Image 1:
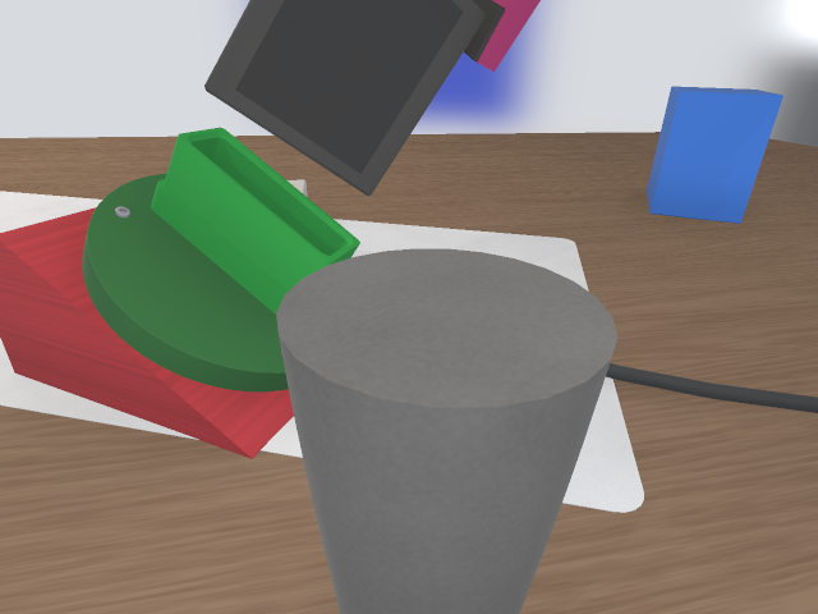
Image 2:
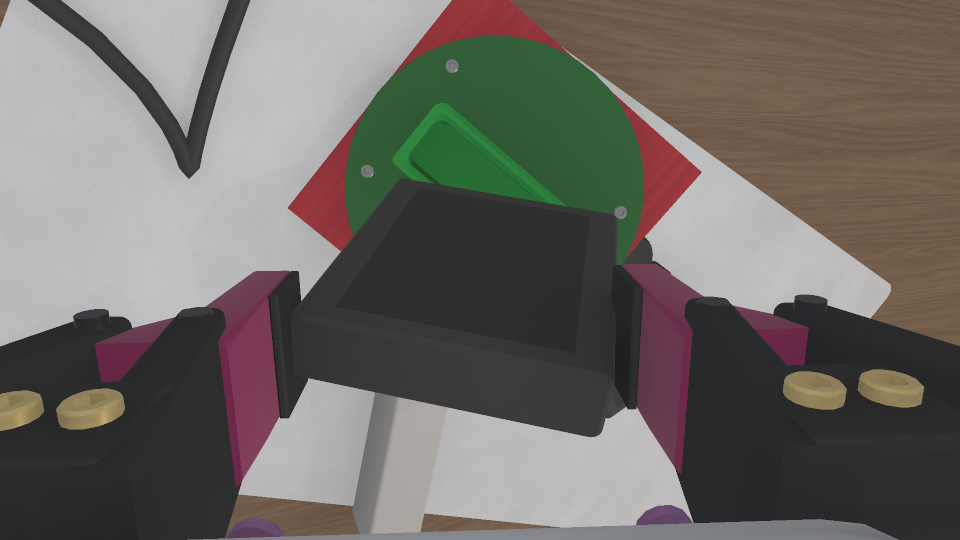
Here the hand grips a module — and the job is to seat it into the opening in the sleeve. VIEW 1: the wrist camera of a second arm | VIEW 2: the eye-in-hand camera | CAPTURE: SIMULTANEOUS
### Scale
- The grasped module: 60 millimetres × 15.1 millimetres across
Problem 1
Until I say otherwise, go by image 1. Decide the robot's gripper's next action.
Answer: Swing the module's rear end 6° to the left and 22° toward the viewer, pivoting on its leading end. Roll it 32° clockwise, as seen from its rear end. Move the module 0.3 cm toward the viewer. Then slide it straight in.
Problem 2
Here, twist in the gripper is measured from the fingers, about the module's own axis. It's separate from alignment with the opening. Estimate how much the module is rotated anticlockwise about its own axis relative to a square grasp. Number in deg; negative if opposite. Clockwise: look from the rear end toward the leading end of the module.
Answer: -6
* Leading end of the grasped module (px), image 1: (292, 145)
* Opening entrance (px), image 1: (273, 190)
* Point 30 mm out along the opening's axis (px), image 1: (307, 115)
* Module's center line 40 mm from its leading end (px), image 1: (357, 34)
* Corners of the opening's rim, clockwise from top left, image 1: (189, 138), (222, 132), (352, 239), (328, 254)
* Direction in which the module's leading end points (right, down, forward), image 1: [-0.56, 0.80, 0.20]
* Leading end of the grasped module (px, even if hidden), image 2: (502, 219)
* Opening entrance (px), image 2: (501, 205)
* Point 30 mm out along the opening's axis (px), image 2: (505, 214)
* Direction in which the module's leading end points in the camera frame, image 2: [0.19, -0.48, 0.86]
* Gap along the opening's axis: 1.7 cm
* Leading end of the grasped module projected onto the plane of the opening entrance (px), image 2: (500, 214)
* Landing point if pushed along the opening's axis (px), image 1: (273, 186)
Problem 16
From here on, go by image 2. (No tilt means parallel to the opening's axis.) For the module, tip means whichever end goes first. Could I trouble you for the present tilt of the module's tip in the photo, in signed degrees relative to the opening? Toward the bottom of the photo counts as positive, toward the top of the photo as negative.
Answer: -19°
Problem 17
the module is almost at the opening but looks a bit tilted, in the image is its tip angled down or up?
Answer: its tip is angled up.
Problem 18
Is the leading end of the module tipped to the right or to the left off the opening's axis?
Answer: Right
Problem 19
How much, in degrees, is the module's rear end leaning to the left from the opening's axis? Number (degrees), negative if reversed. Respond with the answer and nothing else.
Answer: 11
